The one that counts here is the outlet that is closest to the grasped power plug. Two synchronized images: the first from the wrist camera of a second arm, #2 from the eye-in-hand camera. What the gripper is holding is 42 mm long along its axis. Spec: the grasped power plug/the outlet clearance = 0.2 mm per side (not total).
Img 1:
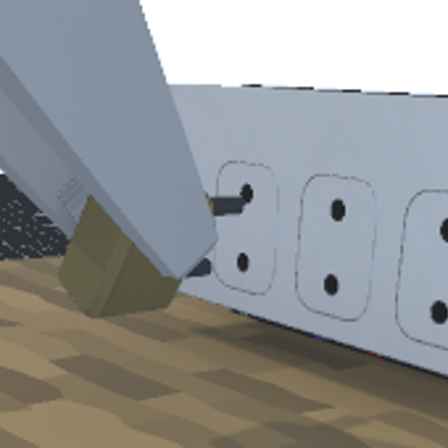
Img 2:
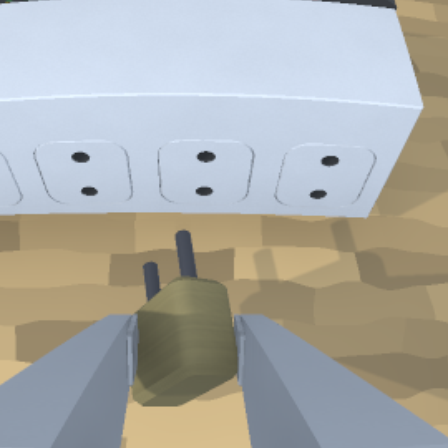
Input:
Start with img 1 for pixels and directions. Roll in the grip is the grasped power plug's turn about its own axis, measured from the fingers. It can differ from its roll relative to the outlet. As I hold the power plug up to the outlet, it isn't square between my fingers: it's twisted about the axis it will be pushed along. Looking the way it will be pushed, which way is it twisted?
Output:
Clockwise
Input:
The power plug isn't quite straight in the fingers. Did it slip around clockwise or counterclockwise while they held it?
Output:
It slipped around clockwise, 31 degrees.
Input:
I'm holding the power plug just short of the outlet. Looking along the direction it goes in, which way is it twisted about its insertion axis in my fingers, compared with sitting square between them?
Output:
Clockwise
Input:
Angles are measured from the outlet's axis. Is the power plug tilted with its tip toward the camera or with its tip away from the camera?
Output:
It's tilted 8° with its tip away from the camera.
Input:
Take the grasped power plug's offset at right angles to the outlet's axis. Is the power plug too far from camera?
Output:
Yes
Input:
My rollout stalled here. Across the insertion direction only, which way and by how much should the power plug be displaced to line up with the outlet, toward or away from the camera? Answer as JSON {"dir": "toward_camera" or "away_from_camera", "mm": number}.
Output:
{"dir": "toward_camera", "mm": 10.8}
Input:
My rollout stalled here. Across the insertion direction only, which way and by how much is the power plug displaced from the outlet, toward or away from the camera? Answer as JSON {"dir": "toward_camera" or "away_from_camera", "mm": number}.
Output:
{"dir": "away_from_camera", "mm": 10.8}
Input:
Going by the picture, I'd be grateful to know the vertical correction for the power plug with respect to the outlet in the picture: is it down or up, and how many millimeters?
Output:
Down, 4.6 mm
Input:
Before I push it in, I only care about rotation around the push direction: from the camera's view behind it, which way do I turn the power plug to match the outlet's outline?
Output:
Counterclockwise
